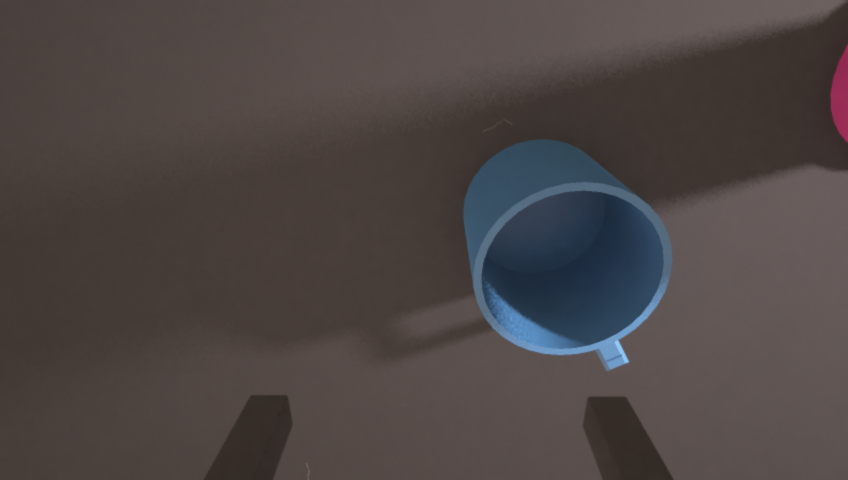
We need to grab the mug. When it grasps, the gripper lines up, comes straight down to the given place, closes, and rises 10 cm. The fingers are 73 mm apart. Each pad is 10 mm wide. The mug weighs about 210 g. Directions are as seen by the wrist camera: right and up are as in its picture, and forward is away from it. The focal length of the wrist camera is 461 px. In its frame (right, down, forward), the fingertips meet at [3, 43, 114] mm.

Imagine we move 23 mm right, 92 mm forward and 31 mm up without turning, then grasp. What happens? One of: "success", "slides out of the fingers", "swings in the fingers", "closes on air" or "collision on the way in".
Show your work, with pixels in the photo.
Open fingertips: [400, 266] and [564, 265]
Their height above the table: 70 mm
Way in: clear.
The fingers overlap it by 8 mm from their tips.
Width at the pads: 3 mm
Once gripped, the pads press on it about 5° from head-on.
Weight: about 210 g
Center of mass: [552, 242], 44 mm horizontally from the middle of where it's gripped
The pads can hold that.
Answer: success

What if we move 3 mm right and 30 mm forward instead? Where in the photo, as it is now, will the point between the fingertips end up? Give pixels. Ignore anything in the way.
[443, 375]
